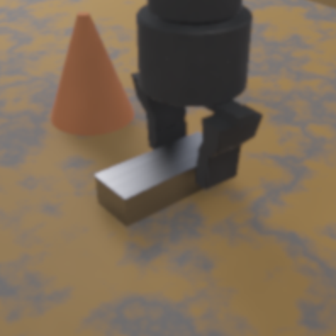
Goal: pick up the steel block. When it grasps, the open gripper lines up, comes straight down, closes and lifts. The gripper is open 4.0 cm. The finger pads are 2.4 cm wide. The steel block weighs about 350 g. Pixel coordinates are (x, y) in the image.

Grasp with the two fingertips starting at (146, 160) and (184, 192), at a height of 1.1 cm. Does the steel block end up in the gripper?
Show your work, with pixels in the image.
Way in: clear.
The fingers overlap it by 0.9 cm from their tips.
Width at the pads: 3.0 cm
Once gripped, the pads press on it head-on.
Weight: about 350 g
Center of mass: (164, 175), 0.1 cm horizontally from the middle of where it's gripped
The pads can hold that.
Answer: Yes.
